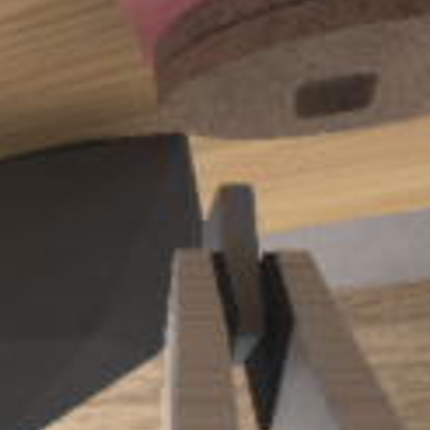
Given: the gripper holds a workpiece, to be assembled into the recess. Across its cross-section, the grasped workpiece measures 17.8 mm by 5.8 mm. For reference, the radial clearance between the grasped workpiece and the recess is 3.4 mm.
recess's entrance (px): (334,97)
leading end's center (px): (226,204)
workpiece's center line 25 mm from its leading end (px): (236,349)
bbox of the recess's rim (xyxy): [294, 73, 378, 118]
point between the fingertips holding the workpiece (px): (233,309)
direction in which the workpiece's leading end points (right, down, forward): [-0.01, -0.95, 0.33]
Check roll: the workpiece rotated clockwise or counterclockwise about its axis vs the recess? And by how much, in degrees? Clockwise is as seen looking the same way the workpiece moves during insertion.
clockwise, 14°
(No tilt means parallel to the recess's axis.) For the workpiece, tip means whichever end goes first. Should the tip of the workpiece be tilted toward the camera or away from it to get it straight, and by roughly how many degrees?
Toward the camera, 16°
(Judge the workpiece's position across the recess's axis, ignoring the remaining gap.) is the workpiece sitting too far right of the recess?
no
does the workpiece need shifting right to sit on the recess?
yes
